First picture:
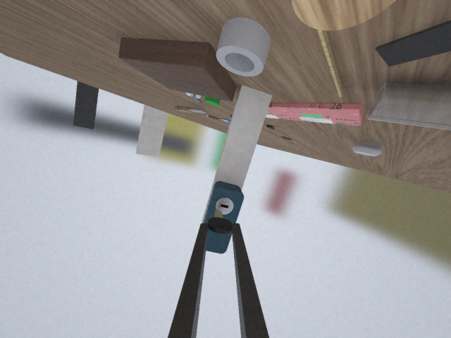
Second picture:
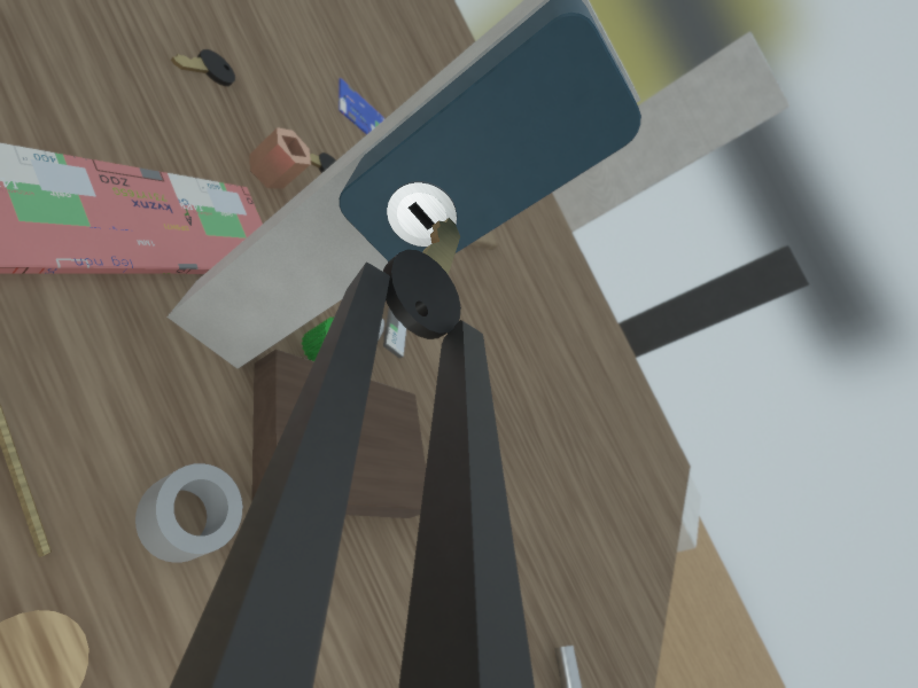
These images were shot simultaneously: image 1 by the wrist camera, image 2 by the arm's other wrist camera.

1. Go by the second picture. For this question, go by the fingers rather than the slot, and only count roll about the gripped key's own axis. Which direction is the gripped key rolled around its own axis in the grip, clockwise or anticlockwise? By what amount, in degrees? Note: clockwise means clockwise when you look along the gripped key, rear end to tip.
9.5 deg clockwise
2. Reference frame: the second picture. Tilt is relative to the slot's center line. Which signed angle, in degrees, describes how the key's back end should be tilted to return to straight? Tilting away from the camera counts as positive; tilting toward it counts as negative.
-4.8°
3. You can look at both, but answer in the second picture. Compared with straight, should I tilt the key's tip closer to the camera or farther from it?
Farther from the camera.
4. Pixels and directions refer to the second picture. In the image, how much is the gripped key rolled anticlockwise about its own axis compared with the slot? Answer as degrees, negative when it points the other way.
5.4
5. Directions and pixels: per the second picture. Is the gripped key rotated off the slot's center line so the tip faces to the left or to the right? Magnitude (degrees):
3.7 deg right
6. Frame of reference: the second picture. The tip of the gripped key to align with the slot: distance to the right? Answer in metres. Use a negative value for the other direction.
-0.0079
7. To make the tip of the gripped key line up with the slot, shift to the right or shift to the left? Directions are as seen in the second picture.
Left
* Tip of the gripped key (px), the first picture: [218, 211]
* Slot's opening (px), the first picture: [224, 206]
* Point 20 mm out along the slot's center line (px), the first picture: [225, 215]
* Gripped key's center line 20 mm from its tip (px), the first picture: [219, 219]
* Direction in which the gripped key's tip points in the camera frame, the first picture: [-0.09, -0.10, 0.99]
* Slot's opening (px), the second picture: [421, 216]
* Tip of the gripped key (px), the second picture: [448, 223]
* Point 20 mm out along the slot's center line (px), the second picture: [410, 253]
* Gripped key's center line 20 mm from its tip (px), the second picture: [433, 265]
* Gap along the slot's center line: 0.0026 m
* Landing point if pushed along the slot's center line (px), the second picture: [449, 218]
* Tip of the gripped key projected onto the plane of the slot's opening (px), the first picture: [218, 209]
